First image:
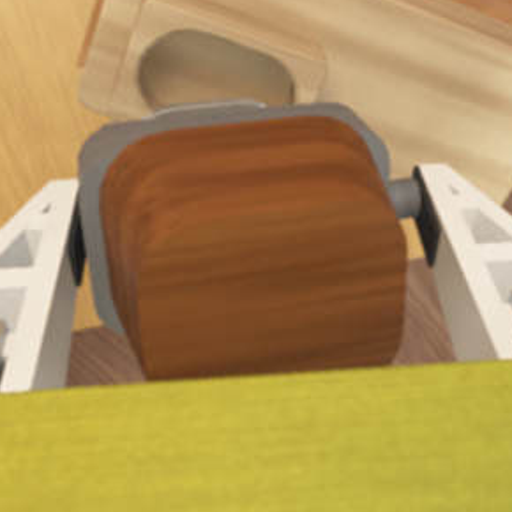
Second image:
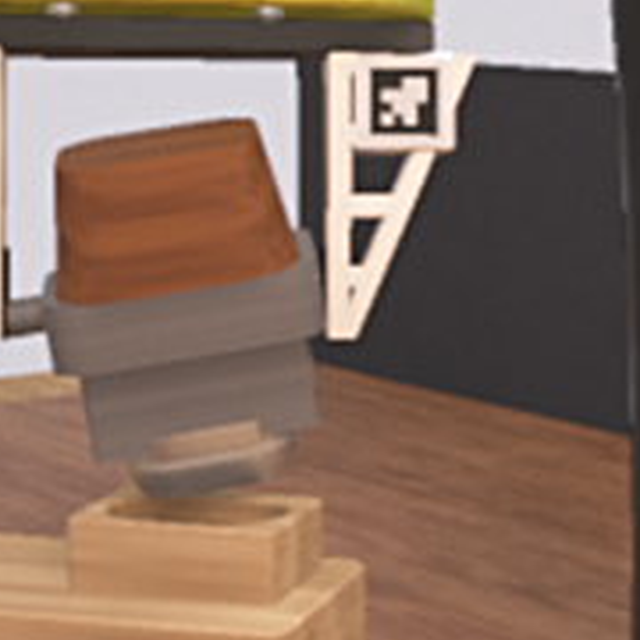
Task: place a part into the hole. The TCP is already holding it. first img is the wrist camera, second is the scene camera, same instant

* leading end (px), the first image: (204, 140)
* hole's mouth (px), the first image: (218, 91)
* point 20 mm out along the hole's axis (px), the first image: (221, 139)
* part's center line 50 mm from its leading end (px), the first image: (260, 270)
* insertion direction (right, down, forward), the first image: [-0.11, -0.52, 0.85]
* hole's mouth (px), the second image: (197, 507)
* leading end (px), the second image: (215, 475)
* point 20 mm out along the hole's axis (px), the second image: (196, 395)
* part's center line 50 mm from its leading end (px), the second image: (168, 205)
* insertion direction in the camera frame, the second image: [-0.01, 0.99, 0.11]
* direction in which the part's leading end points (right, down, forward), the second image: [0.13, 0.96, 0.23]
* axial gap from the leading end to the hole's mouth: 3.6 mm
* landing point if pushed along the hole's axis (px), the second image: (215, 495)
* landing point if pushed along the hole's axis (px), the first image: (204, 132)

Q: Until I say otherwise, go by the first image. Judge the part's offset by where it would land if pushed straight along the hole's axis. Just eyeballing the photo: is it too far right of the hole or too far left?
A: It's too far left.

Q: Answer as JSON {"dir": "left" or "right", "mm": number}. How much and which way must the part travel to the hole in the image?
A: {"dir": "right", "mm": 3.1}

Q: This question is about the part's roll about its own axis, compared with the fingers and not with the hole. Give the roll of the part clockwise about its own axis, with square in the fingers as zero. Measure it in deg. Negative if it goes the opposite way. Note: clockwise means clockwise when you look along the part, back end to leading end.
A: -1

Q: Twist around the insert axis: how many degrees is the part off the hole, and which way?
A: 23°, counterclockwise

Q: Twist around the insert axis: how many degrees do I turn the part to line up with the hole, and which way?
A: 23°, clockwise

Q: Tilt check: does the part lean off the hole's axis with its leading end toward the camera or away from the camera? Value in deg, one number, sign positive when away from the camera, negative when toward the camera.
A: 6

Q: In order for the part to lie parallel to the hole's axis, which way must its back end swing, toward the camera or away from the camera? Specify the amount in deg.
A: away, 6°

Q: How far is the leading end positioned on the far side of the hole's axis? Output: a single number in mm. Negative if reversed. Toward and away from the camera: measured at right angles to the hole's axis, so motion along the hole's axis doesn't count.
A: 8.9

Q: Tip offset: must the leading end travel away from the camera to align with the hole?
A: no

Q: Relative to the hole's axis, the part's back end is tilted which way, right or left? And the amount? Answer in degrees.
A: right, 9°

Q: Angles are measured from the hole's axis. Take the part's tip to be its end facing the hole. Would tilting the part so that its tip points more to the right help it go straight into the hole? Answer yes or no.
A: yes

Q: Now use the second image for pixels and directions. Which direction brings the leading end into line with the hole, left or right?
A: left

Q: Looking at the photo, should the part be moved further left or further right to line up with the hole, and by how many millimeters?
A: Further left, 3.2 mm
